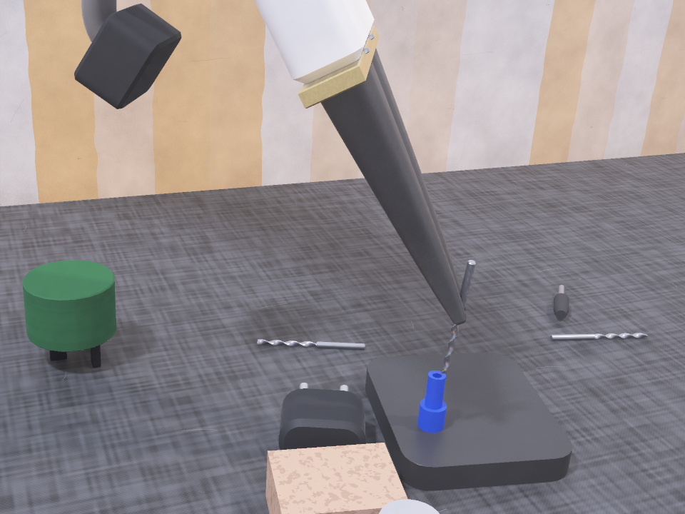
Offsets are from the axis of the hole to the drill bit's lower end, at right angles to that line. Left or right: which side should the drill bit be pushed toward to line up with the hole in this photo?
left

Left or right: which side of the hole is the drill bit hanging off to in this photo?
right

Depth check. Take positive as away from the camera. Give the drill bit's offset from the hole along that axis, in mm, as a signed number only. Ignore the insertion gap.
-3.9

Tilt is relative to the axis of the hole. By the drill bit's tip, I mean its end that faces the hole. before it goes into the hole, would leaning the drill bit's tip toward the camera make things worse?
no

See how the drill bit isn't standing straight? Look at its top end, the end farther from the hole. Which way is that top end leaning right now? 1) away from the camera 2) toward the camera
2

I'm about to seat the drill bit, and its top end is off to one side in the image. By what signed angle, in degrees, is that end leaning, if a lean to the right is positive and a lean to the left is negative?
5°

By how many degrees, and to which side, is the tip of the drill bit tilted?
5° to the left
